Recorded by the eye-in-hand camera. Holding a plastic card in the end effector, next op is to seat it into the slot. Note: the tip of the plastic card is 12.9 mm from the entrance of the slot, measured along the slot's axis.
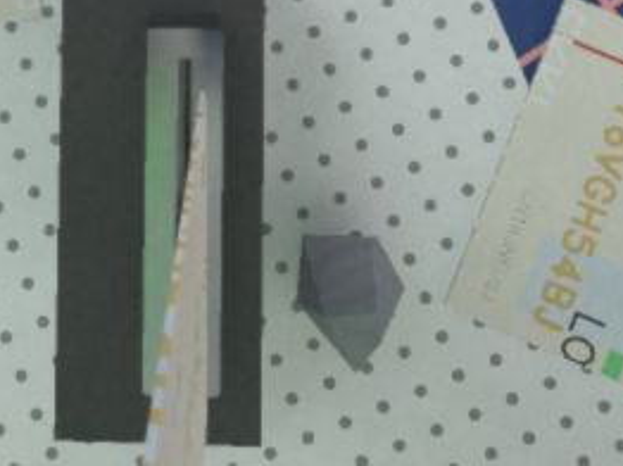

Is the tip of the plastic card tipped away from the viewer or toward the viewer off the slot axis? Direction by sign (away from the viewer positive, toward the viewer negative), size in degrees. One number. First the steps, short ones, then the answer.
If it were straight, the plastic card would be seen about 29° from end-on
It's seen about 29° from end-on
Its back end leans 29 - 29 = 0°
Answer: 0

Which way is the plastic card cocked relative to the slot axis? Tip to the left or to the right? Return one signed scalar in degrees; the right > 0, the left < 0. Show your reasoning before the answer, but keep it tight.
Tip at (203, 250)
30 mm back along its center line: (192, 375)
If it were straight, that would be at (215, 377)
The difference has a component of 23.6 px to the left
At about 7.4 px/mm, that's 23.6 / 7.4 = 3.2 mm
Its back end leans asin(3.2 / 30) = 6° that way, so its tip points to the right
Answer: 6

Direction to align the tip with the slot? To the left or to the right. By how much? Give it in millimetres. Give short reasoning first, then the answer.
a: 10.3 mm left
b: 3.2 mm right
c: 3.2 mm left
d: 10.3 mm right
Tip at (203, 250), slot at (183, 210)
Gap along the axis ≈ 12.9 mm
Pushed straight in, it lands at (200, 211)
Its miss has a component of 17.0 px to the right
Scale that way ≈ 5.33 px/mm
Offset = 17.0 / 5.33 = 3.2 mm
Answer: c

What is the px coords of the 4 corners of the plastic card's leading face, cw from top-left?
(200, 98), (206, 98), (207, 405), (201, 404)

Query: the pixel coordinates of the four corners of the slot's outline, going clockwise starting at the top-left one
(178, 60), (191, 60), (188, 363), (174, 363)
